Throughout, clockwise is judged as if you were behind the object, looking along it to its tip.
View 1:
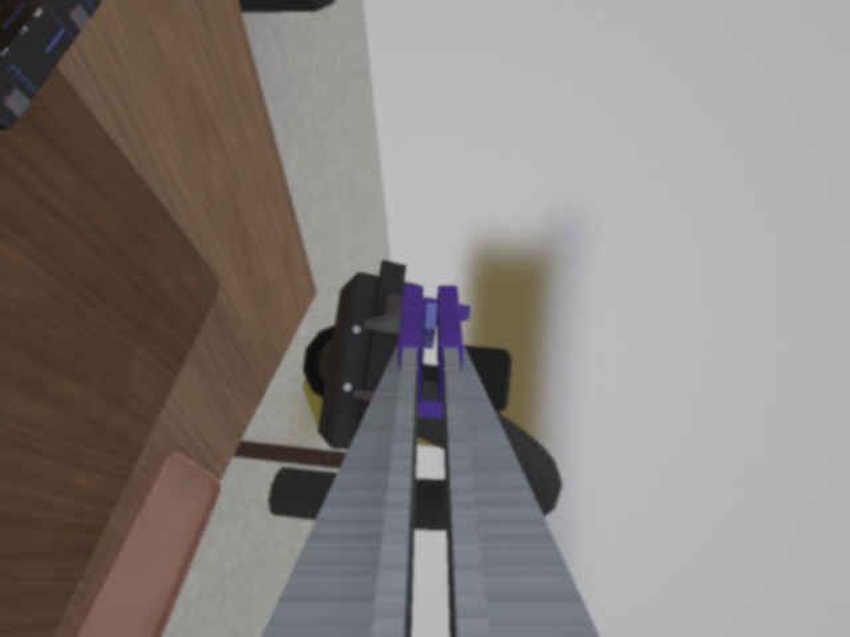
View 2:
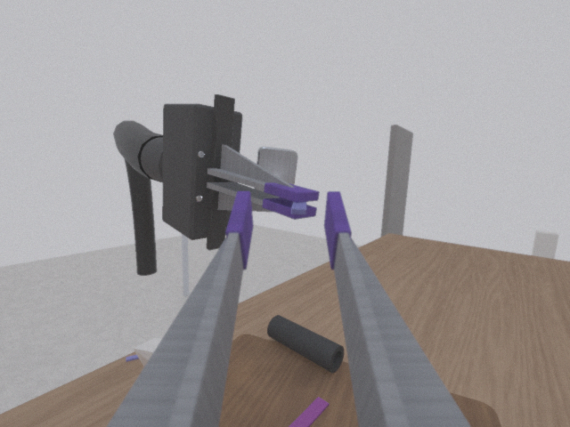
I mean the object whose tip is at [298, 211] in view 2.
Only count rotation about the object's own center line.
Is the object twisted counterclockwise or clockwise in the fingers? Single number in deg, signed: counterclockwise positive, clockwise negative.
-6
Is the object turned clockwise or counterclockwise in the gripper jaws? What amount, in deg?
clockwise, 6°
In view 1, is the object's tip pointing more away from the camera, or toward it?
away
